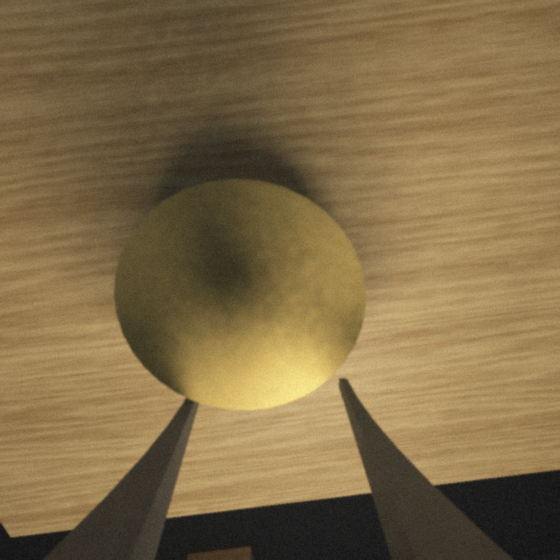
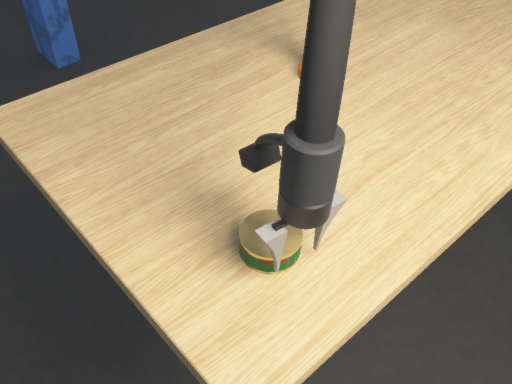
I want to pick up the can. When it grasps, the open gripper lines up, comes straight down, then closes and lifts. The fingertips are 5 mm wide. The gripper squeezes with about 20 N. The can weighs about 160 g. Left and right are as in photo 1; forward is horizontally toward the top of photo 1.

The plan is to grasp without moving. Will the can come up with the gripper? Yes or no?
No
